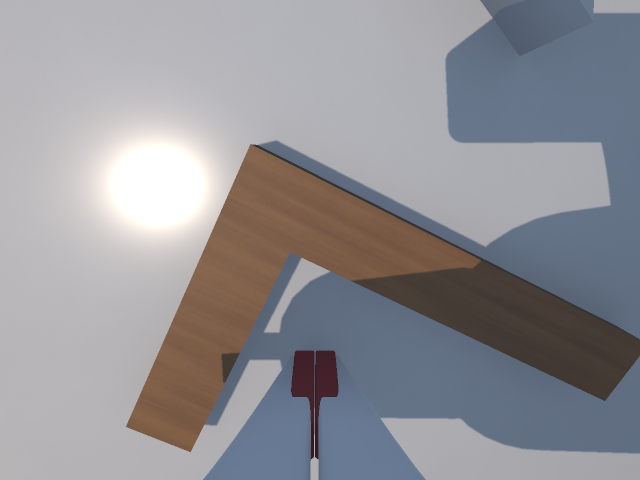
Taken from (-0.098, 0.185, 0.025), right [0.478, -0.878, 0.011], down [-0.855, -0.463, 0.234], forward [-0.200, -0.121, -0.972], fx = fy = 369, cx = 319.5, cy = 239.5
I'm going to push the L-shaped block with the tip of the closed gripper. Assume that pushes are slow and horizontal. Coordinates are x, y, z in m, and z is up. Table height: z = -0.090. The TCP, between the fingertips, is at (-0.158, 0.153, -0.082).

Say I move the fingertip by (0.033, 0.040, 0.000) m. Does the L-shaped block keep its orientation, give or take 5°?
No.
